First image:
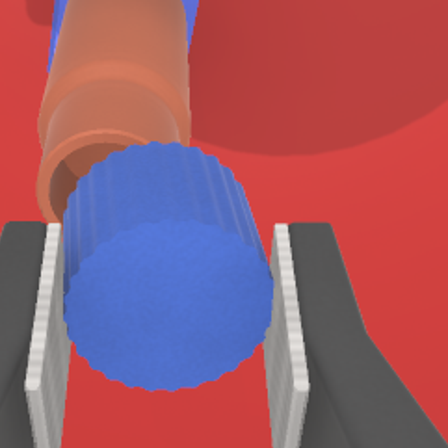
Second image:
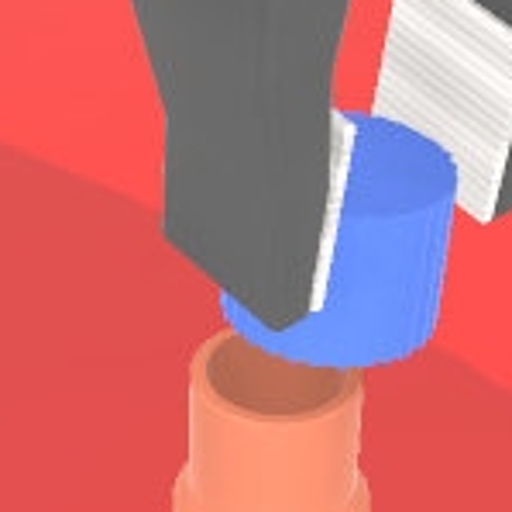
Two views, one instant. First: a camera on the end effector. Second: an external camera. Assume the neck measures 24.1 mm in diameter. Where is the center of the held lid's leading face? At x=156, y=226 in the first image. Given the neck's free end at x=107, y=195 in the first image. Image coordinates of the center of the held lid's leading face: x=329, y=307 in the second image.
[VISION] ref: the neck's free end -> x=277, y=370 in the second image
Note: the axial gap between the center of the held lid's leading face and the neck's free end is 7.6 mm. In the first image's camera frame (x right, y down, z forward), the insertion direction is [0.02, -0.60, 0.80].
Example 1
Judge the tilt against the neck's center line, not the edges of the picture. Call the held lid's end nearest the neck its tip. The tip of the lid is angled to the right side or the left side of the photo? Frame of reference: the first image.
It is angled to the left side.

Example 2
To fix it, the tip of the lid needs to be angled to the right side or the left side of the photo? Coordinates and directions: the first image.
It needs to be angled to the right side.

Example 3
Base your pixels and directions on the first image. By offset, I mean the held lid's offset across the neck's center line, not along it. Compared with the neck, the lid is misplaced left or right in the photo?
Right

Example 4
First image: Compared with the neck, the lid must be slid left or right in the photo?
Left

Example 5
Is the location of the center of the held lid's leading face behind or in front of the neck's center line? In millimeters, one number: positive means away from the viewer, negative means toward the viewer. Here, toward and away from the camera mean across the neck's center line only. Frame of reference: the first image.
1

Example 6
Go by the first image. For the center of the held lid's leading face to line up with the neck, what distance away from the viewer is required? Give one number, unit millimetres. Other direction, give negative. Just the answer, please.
-1
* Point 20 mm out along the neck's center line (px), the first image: x=100, y=264
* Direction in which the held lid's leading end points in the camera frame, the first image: [-0.08, -0.58, 0.81]
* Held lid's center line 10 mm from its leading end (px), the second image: x=336, y=245
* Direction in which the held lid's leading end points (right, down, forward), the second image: [-0.12, 0.85, 0.51]
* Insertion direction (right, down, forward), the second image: [-0.07, 0.81, 0.58]
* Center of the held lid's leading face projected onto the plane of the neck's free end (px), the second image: x=326, y=350
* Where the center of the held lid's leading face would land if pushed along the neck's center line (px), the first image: x=157, y=201

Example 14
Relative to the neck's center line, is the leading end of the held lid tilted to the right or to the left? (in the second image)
Left

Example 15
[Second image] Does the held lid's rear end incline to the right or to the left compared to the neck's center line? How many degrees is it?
3 degrees right
